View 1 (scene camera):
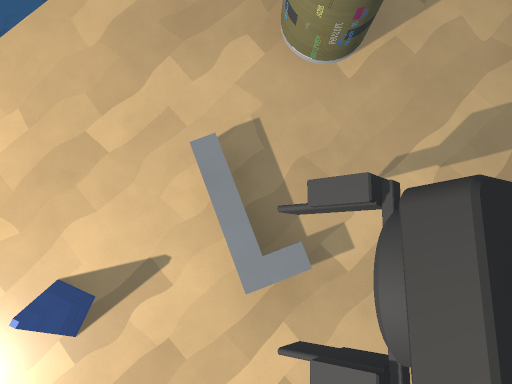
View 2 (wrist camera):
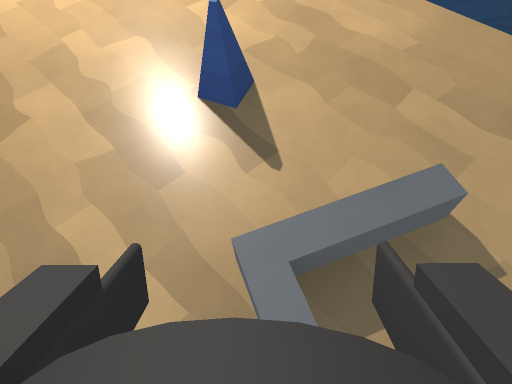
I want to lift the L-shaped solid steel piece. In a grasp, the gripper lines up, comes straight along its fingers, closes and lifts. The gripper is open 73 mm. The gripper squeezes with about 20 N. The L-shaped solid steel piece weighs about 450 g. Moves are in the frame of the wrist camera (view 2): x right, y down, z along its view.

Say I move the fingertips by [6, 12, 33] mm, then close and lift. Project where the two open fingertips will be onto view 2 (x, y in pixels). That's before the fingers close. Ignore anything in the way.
[185, 282] and [360, 282]

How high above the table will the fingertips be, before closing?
16 mm

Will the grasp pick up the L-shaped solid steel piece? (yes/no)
yes
